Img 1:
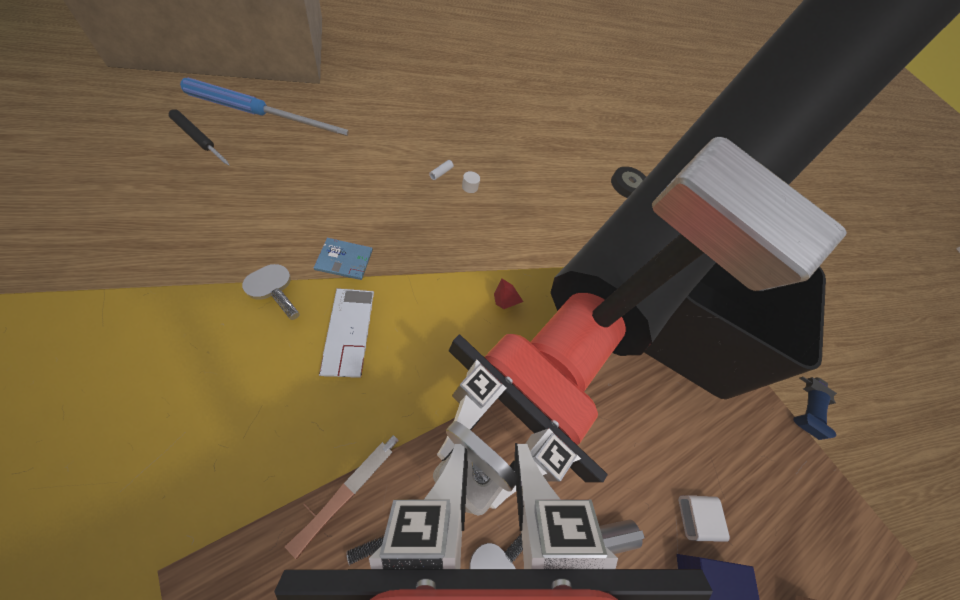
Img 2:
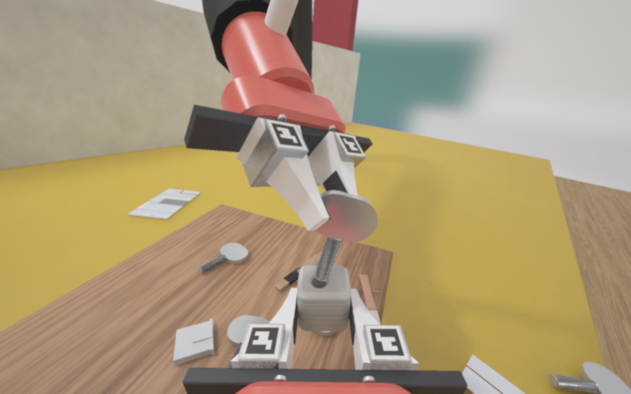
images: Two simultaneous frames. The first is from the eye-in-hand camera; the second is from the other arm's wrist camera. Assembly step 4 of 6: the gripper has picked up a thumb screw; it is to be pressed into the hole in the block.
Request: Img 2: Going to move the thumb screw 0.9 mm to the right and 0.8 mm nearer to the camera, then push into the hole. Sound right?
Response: No. That move goes the wrong way. Swing the thumb screw's back end 16° to the left and 3° nearer to the camera, pivoting on its tip. Shift the thumb screw 0.9 mm to the left and 0.8 mm nearer to the camera. Then guide it straight in.
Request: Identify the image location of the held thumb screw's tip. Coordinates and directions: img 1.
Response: [481, 474]
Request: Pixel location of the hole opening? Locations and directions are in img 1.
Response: [483, 474]
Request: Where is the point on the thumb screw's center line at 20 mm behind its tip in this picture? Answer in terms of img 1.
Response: [481, 465]
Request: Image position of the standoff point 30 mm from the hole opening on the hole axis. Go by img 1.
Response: [500, 471]
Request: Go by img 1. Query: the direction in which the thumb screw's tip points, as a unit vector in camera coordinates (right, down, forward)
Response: [0.00, 0.57, 0.82]
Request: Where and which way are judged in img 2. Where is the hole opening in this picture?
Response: [319, 280]
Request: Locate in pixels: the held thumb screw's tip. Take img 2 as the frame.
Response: [321, 276]
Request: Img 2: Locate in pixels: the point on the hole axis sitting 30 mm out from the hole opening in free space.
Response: [319, 235]
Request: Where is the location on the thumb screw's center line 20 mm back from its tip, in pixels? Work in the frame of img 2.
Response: [332, 246]
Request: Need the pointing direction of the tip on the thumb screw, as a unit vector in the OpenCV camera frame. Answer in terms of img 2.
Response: [-0.28, 0.89, 0.37]
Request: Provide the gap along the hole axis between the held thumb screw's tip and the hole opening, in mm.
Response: 2.4
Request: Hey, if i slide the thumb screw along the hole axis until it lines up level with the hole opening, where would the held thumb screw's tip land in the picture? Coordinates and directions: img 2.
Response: [321, 279]
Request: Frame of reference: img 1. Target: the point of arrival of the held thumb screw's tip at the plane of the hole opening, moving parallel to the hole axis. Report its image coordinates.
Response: [480, 474]
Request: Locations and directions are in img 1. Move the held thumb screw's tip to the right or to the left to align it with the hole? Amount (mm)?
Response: 1.2 mm right
